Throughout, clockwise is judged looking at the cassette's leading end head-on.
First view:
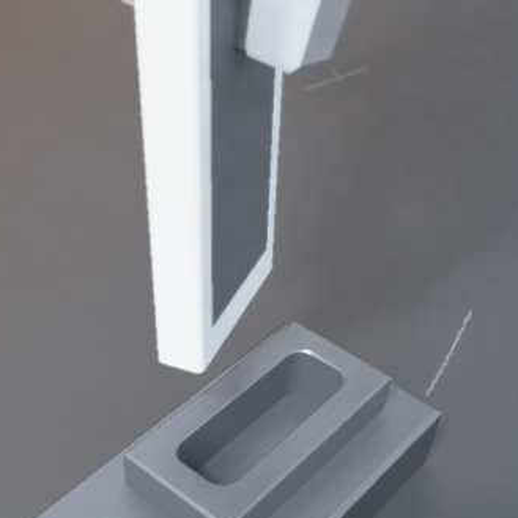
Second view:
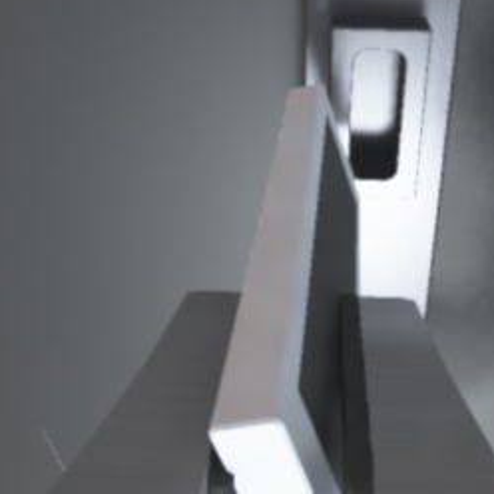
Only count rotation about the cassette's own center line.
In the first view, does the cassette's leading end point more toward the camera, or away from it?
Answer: Away

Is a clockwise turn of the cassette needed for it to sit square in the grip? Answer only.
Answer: No
